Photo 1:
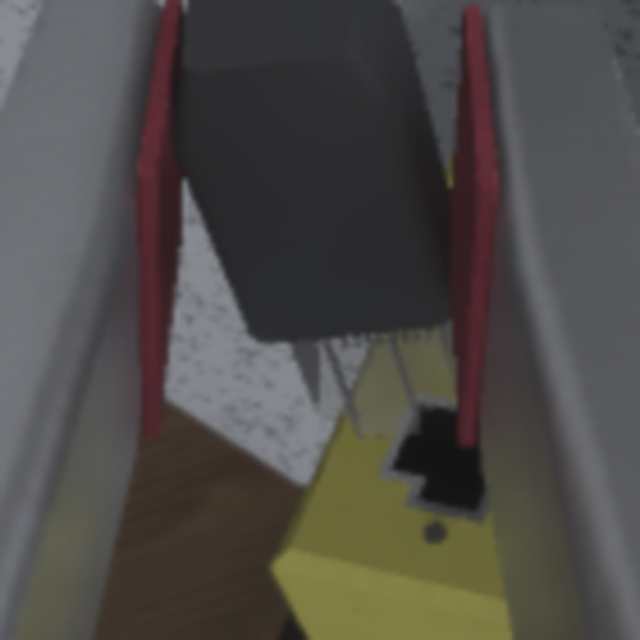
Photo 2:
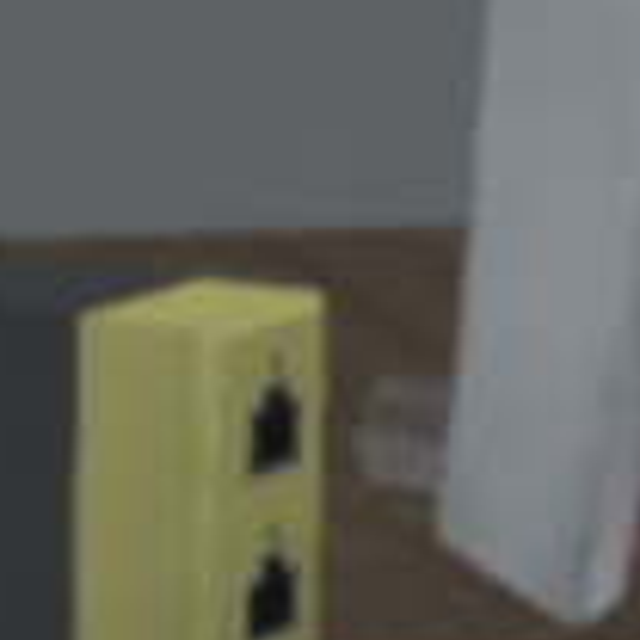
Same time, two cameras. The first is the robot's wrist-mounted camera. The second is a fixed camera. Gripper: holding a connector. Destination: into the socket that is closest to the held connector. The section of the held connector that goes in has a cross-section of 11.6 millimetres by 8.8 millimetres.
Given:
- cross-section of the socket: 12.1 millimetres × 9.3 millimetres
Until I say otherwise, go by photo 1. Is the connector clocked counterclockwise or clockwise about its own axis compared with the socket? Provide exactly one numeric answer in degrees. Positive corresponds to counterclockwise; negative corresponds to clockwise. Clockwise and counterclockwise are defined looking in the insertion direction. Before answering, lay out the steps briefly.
Across its tip, its midline runs from [320, 386] to [459, 373]
Matched to the socket, that would run from [324, 365] to [455, 394]
So it's rolled about 20° counterclockwise
=> 20
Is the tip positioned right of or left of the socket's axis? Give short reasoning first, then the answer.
Tip at [389, 380], socket at [469, 449]
Gap along the axis ≈ 11.0 mm
Pushed straight in, it lands at [415, 448]
Its miss has a component of 50.2 px left
Scale that way ≈ 11.73 px/mm
Offset = 50.2 / 11.73 = 4.3 mm
=> Left
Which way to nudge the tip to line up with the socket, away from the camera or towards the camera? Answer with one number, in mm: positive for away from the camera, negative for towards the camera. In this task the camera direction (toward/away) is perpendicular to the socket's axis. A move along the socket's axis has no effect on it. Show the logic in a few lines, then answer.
Photo 1: tip at [389, 380], socket at [469, 449]
Photo 2: tip at [380, 431], socket at [274, 436]
Let g be the gap along the axis, d the offset away from photo 1's camera, and s the offset to the right in photo 1
s ≈ -4.3 mm
In photo 1 it looks 7.6 mm out along the axis: 0.55 g + 0.84 d + 0.02 s = 7.6
In photo 2 it looks 11.7 mm out along the axis: 0.9 g + 0.33 d - 0.28 s = 11.7
Solving: g = 10.9 mm, d = 2.0 mm
=> -2.0
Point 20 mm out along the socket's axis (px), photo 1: [423, 318]
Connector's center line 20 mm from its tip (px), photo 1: [341, 236]
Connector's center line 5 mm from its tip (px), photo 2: [420, 436]
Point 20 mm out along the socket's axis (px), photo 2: [436, 455]
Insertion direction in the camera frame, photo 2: [-0.87, -0.11, 0.47]
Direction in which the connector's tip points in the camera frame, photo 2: [-0.86, -0.12, 0.49]
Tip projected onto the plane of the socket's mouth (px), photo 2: [293, 421]
